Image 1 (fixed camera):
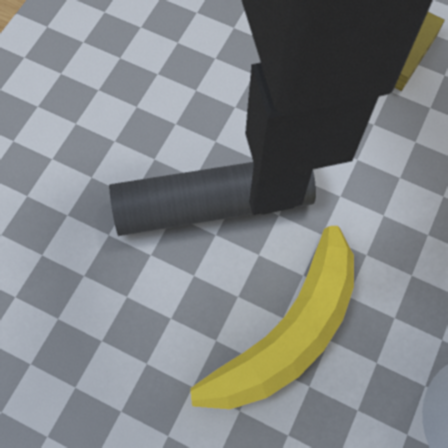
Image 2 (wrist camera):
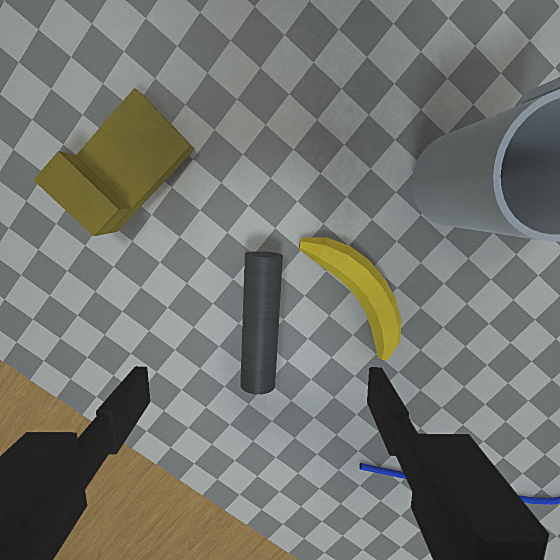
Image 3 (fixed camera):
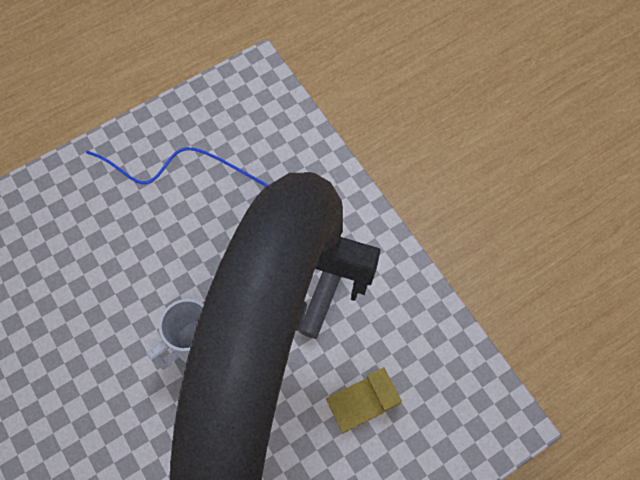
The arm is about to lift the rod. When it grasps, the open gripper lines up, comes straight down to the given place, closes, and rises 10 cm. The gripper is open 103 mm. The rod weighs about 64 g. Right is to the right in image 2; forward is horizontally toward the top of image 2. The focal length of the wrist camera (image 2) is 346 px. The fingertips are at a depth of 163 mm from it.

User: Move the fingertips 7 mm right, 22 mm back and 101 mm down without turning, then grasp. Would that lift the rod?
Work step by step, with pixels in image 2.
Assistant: Open fingertips: [208, 342] and [342, 343]
Their height above the table: 26 mm
Way in: clear.
The fingers overlap it by 3 mm from their tips.
They meet a corner or a slope.
That's too steep for friction to hold.
Answer: No

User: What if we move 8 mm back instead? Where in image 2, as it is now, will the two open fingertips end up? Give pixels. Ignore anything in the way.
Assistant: [150, 400] and [366, 401]

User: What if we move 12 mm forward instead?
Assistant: [147, 361] and [369, 362]

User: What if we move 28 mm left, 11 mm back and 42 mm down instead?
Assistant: [129, 364] and [302, 365]

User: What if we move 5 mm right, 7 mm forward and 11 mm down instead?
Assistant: [166, 361] and [373, 362]
